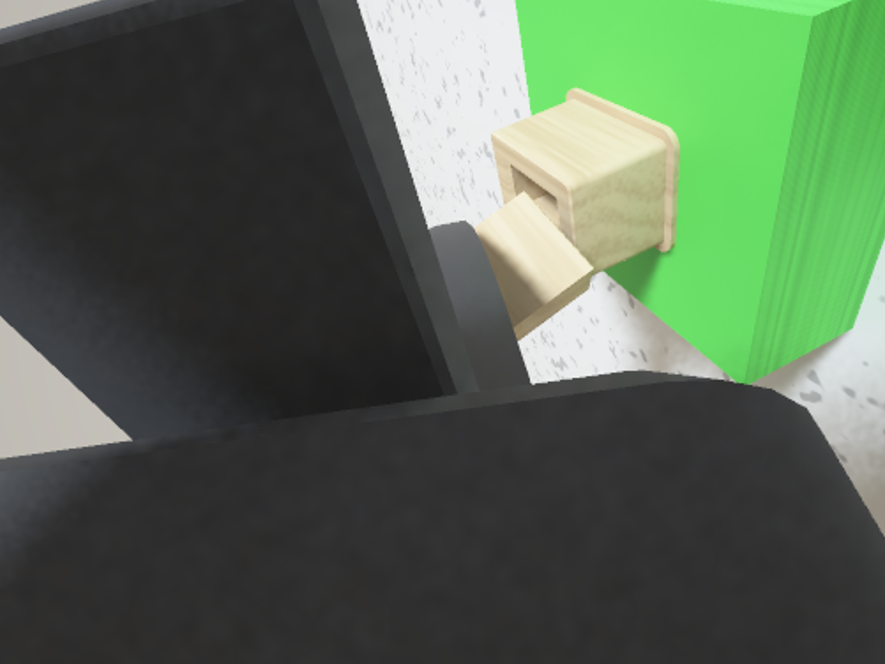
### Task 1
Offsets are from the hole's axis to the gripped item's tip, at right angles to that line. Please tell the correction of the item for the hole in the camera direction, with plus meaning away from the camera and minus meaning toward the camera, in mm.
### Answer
+12.0 mm

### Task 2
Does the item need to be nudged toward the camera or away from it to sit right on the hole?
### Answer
Away from it

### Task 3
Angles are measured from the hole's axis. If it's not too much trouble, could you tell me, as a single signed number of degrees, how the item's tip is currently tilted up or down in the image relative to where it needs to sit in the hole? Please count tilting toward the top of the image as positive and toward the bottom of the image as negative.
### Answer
+12°

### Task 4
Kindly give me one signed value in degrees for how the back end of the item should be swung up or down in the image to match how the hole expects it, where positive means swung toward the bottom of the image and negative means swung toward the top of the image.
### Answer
-12°

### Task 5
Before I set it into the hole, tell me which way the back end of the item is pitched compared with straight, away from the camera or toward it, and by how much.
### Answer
Away from the camera by 6°

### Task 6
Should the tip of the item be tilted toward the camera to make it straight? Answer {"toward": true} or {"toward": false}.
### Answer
{"toward": false}

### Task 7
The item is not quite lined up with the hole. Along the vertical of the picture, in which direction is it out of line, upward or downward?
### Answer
Downward

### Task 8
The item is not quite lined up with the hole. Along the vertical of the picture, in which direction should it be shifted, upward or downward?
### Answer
Upward
